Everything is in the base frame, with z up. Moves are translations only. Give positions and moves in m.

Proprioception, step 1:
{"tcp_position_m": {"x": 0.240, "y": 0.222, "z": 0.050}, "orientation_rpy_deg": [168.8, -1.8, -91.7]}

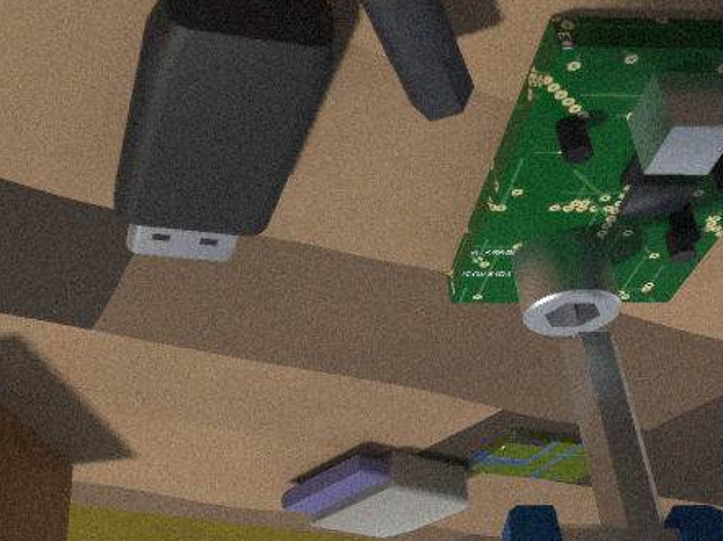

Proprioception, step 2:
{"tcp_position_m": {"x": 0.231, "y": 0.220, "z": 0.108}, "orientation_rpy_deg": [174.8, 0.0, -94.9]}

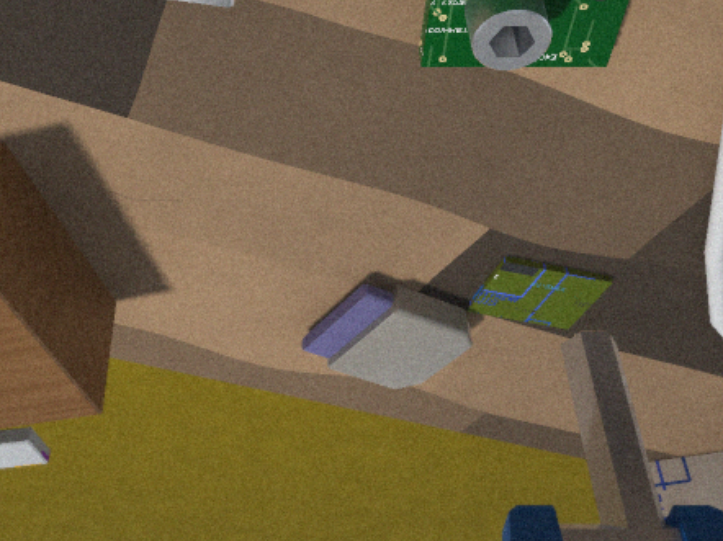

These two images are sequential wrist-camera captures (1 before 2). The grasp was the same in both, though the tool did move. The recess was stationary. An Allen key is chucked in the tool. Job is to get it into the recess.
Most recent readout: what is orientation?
[174.8, 0.0, -94.9]
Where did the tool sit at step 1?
{"x": 0.240, "y": 0.222, "z": 0.050}
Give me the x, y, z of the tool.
{"x": 0.231, "y": 0.220, "z": 0.108}
